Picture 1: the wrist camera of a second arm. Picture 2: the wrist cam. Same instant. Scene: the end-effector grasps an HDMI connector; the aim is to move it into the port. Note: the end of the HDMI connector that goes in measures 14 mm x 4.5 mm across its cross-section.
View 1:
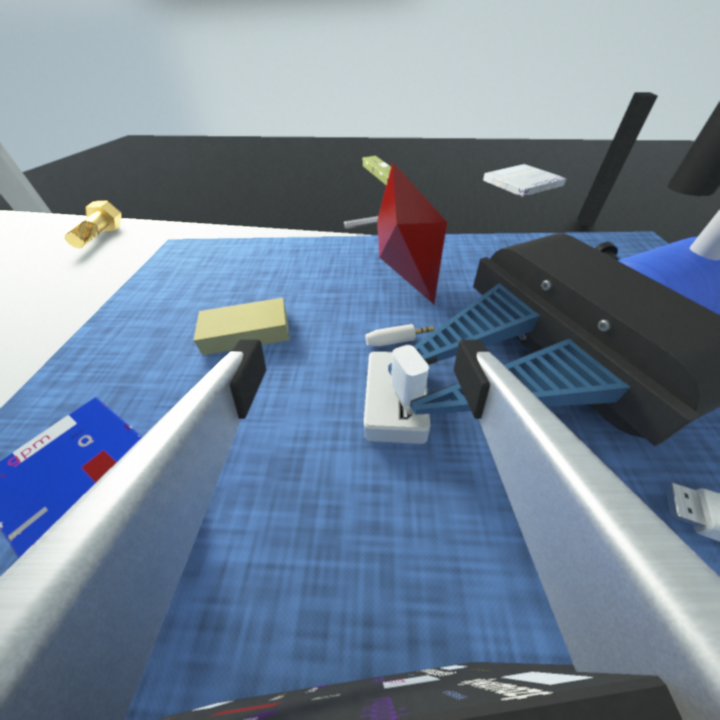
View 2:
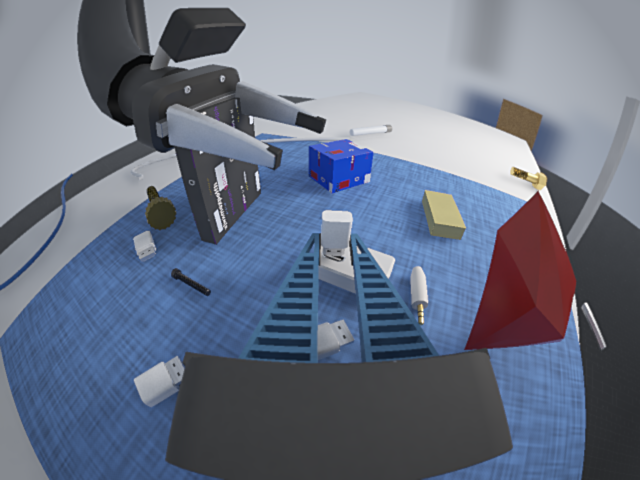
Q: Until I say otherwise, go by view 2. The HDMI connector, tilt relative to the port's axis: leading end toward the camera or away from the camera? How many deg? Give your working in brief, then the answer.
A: Leading end at [333, 253]
20 mm back along its center line: [335, 229]
If it were straight, that would be at [335, 229]
The difference has a component of 0.2 px toward the camera
At about 1.05 px/mm, that's 0.2 / 1.05 = 0.2 mm
Its tail end leans asin(0.2 / 20) = 1° that way, so its leading end points away from the camera
Answer: Away, 1°
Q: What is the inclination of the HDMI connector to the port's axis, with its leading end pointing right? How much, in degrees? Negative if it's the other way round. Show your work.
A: Leading end at [333, 253]
20 mm back along its center line: [335, 229]
If it were straight, that would be at [335, 229]
The difference has a component of 0.9 px right
At about 1.7 px/mm, that's 0.9 / 1.7 = 0.5 mm
Its tail end leans asin(0.5 / 20) = 1° that way, so its leading end points left
Answer: -1
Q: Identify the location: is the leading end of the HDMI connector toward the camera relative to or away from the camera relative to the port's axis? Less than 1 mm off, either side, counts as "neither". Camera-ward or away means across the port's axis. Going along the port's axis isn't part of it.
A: neither
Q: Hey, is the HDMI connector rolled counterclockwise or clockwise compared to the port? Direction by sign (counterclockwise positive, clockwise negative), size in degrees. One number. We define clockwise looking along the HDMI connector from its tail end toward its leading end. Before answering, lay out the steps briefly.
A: Across its leading end, its midline runs from [322, 253] to [344, 253]
Matched to the port, that would run from [323, 249] to [343, 257]
So it's rolled about 27° counterclockwise
Answer: +27
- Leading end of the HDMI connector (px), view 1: [405, 403]
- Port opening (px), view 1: [405, 406]
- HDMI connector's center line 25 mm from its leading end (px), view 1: [409, 367]
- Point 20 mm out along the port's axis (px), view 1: [408, 380]
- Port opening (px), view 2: [332, 256]
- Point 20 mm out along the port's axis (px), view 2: [334, 232]
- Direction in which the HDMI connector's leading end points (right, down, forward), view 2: [-0.06, 0.74, 0.68]
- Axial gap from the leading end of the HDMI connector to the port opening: 2.5 mm
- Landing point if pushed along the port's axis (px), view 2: [333, 256]
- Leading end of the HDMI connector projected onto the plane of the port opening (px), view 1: [405, 406]
